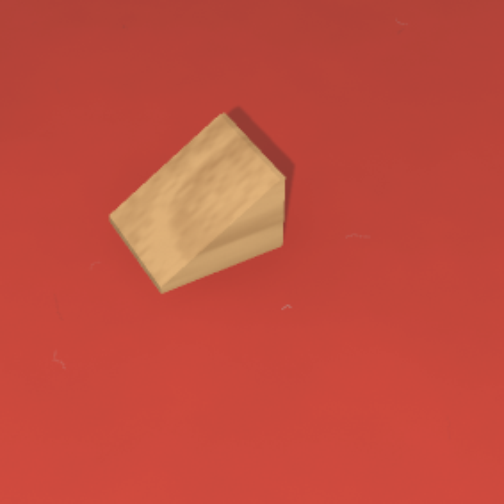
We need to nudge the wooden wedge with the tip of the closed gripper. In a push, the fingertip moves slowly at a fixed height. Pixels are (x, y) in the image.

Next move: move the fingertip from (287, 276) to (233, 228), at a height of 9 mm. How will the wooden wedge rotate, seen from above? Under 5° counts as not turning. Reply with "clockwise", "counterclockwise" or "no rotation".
no rotation
